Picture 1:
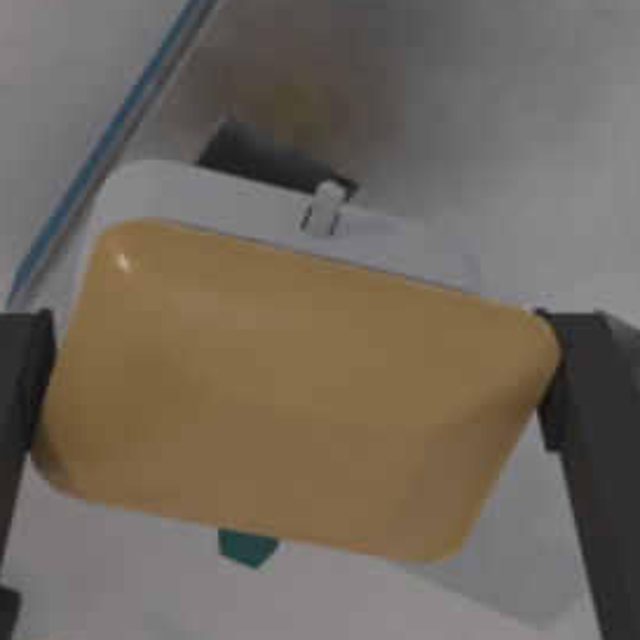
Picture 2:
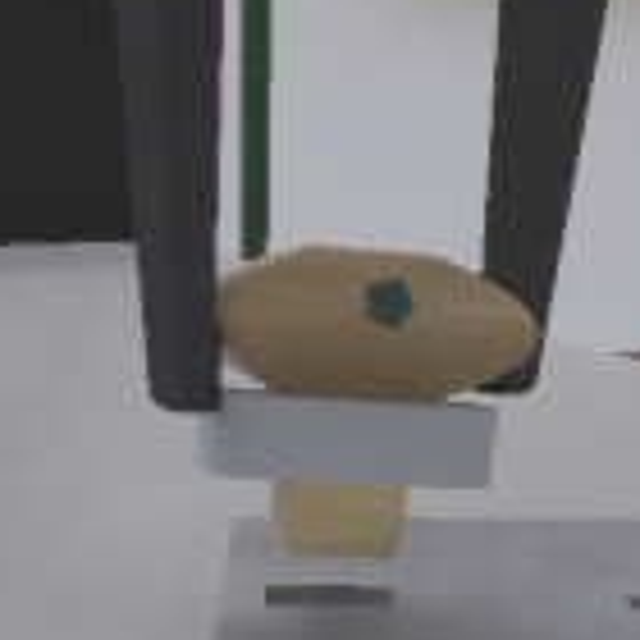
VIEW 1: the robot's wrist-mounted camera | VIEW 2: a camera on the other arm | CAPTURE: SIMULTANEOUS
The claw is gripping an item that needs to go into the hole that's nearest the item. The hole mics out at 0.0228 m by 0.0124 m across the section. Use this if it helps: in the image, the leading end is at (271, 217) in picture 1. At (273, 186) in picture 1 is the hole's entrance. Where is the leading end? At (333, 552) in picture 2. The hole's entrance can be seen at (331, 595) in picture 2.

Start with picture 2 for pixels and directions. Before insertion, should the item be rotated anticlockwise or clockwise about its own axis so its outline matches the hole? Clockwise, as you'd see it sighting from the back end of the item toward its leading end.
Clockwise
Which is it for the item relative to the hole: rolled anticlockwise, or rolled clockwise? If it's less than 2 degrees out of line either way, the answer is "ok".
Anticlockwise
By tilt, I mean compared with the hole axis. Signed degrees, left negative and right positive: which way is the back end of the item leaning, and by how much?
+3°
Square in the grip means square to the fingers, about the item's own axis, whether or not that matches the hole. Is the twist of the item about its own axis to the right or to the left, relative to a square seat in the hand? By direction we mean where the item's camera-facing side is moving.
Left
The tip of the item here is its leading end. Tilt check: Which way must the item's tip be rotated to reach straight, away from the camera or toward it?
The tip must be rotated 4° away from the camera.
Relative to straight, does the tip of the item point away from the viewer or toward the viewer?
toward
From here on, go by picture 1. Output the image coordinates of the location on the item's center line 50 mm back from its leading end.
(301, 465)
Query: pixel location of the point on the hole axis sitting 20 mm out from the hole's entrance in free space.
(270, 265)
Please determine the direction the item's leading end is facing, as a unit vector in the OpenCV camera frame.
[-0.08, -0.46, 0.88]
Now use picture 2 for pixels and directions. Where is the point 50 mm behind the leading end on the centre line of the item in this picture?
(361, 259)
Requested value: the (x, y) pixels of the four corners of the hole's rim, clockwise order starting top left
(270, 586), (389, 587), (395, 605), (270, 603)
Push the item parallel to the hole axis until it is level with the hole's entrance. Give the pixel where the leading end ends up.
(331, 595)
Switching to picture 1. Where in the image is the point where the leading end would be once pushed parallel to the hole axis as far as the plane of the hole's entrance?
(272, 186)
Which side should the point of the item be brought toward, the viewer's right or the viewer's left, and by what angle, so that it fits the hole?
The viewer's right, 5°
